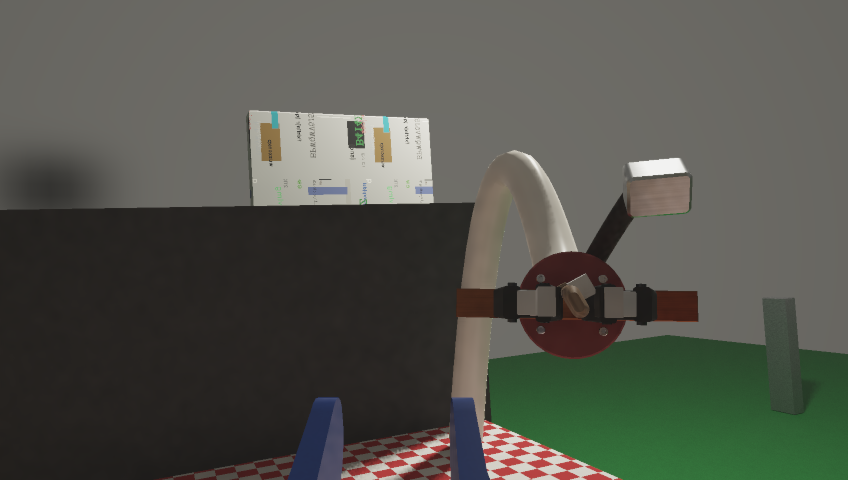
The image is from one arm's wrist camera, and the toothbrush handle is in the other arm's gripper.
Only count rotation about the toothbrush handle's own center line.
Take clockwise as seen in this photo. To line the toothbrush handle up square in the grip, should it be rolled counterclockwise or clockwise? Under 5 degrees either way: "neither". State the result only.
Clockwise
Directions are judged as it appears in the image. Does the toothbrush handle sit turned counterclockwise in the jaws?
Yes
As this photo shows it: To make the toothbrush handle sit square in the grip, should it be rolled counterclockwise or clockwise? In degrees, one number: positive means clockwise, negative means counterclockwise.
29.8
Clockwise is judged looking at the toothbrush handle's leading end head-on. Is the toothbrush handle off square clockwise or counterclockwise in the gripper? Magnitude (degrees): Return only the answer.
29.8 degrees counterclockwise
